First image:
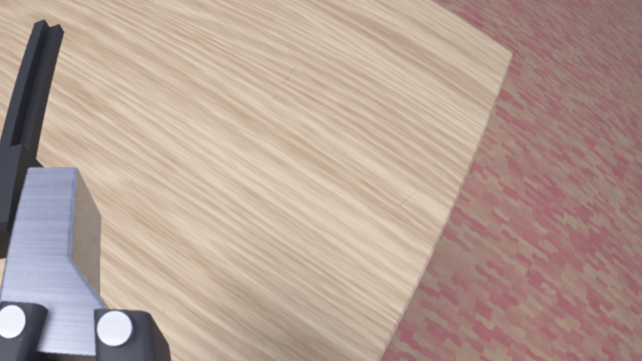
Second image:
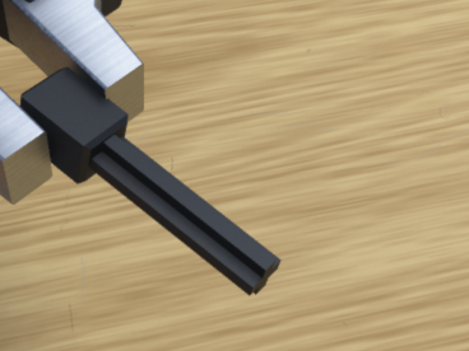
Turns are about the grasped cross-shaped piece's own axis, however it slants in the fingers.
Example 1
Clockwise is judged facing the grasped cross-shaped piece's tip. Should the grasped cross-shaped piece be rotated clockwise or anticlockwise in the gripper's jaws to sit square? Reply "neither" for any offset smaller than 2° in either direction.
Anticlockwise
